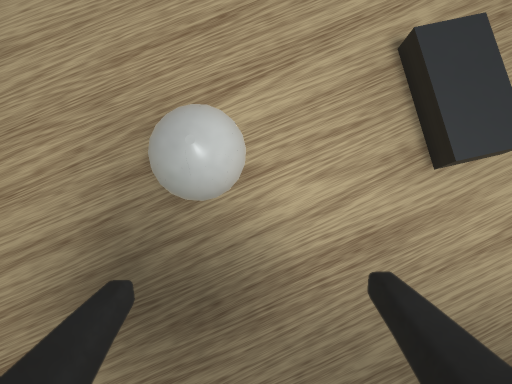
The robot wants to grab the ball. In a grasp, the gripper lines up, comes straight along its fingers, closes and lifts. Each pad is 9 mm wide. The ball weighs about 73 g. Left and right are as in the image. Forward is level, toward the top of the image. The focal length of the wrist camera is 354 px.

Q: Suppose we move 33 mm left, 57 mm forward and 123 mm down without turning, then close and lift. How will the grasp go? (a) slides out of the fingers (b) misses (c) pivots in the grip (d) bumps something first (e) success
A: e

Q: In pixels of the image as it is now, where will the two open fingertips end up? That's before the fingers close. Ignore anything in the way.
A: [148, 171] and [248, 168]

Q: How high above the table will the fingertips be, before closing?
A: 32 mm
